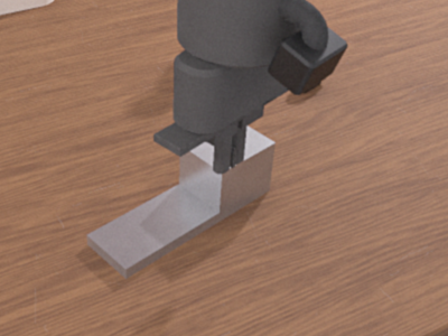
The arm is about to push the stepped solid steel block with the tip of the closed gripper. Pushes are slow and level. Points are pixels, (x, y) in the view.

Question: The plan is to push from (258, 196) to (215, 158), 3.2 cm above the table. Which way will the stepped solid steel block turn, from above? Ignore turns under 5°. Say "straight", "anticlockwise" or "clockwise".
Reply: anticlockwise
